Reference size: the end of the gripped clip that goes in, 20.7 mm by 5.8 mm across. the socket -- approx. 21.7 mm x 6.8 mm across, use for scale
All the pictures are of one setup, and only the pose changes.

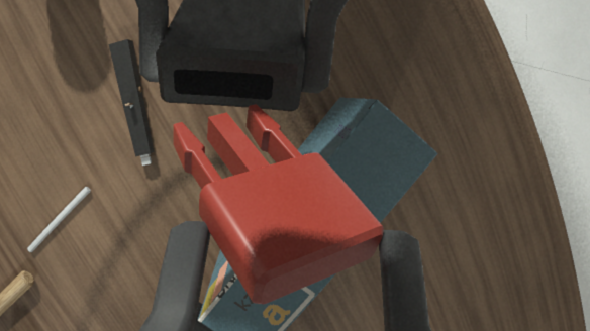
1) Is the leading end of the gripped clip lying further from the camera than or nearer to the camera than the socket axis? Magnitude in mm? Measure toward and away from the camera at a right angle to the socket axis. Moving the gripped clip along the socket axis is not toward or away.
2.7 mm further
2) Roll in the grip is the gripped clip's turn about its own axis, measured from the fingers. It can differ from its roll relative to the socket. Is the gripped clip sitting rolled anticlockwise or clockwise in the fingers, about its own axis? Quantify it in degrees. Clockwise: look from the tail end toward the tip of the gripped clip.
10° clockwise
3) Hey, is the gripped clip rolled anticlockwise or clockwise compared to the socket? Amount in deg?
4° clockwise

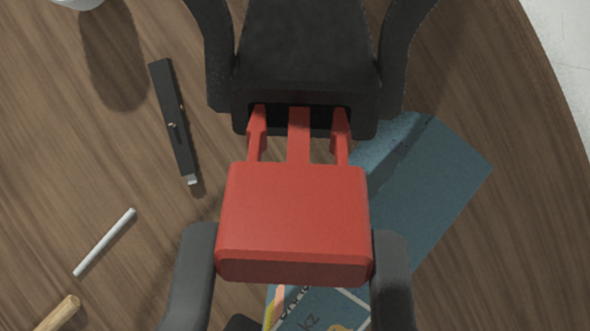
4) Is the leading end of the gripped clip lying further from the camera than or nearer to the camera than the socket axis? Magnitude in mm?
0.0 mm
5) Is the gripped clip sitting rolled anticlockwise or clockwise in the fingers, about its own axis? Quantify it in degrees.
0°
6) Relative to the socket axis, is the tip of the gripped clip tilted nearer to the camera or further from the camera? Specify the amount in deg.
0°
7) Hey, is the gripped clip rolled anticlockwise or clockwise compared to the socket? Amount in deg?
0°
